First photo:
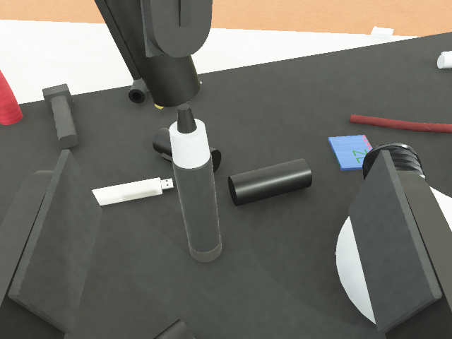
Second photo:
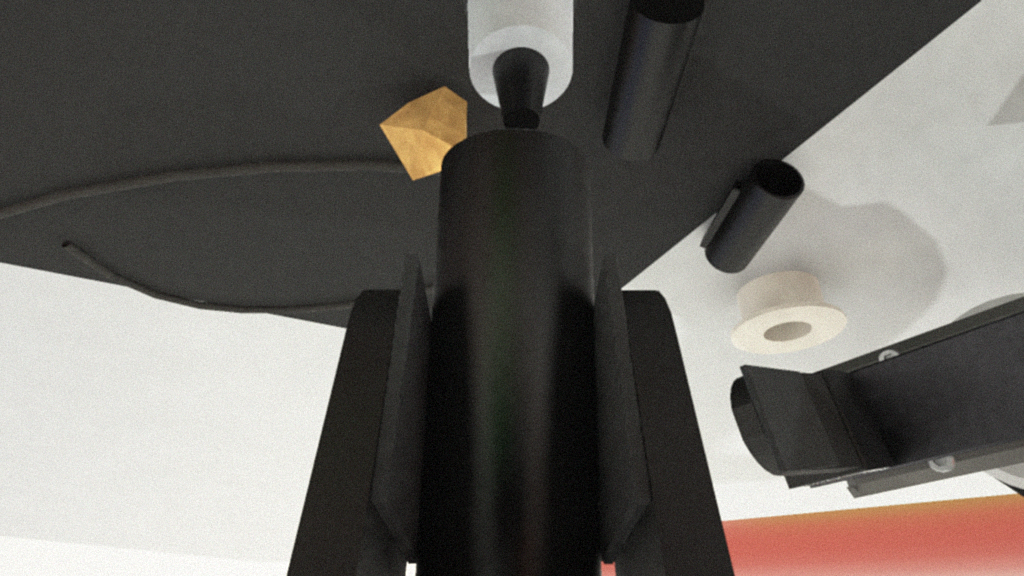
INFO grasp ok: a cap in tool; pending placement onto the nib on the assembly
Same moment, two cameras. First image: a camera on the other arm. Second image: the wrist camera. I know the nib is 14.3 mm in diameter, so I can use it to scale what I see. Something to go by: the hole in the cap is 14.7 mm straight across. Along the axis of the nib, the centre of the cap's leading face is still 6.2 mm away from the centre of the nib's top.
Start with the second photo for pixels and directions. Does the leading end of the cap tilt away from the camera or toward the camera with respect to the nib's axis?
Toward
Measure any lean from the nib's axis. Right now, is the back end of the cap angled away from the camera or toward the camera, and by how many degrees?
Away from the camera, 12 degrees
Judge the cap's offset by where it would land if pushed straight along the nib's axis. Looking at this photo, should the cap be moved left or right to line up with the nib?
It should be moved right.
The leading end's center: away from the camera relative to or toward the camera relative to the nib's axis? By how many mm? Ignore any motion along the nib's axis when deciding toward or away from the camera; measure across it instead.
Away, 1.4 mm
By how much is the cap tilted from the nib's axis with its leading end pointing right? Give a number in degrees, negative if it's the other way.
1
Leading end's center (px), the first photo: (176, 91)
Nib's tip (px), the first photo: (183, 106)
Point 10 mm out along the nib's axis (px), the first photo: (179, 79)
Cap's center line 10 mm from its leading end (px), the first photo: (165, 64)
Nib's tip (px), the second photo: (521, 121)
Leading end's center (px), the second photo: (515, 169)
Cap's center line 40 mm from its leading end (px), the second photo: (508, 553)
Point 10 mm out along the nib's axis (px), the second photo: (522, 187)
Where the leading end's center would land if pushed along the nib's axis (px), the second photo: (515, 130)
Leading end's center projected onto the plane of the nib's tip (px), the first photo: (179, 107)
